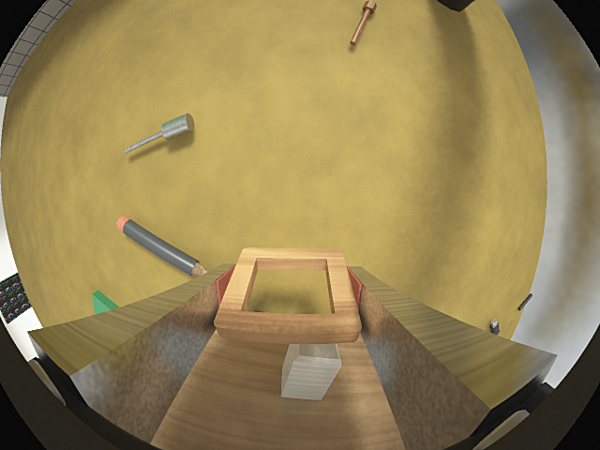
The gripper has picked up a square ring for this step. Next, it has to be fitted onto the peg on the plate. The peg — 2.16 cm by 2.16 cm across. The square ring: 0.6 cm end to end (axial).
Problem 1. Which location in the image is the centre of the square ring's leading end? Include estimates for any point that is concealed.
(289, 294)

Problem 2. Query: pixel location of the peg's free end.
(317, 344)

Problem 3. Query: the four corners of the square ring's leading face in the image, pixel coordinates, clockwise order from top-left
(245, 258), (340, 260), (358, 342), (217, 337)

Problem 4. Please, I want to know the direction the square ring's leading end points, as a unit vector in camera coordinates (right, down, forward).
[-0.01, 0.89, 0.45]

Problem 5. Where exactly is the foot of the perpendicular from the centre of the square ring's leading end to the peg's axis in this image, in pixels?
(333, 301)

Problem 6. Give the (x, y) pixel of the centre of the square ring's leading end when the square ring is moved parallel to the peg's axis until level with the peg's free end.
(278, 338)

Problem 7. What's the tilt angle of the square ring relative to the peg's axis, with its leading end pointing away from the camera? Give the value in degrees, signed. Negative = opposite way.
16.2

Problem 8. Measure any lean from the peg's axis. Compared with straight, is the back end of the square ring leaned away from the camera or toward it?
Toward the camera

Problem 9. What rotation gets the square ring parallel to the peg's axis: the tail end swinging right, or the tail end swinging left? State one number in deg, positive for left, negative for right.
-8.8

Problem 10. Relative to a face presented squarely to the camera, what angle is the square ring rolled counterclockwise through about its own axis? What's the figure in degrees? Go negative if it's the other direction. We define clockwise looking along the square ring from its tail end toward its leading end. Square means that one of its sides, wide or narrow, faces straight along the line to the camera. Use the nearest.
-3.8

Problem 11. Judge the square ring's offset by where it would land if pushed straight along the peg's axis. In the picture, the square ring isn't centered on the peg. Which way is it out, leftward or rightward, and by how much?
Leftward, 18 mm

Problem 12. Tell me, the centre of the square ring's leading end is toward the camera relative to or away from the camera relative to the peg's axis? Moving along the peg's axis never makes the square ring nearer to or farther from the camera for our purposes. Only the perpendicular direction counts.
Toward

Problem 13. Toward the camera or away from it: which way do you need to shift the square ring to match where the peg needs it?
Away
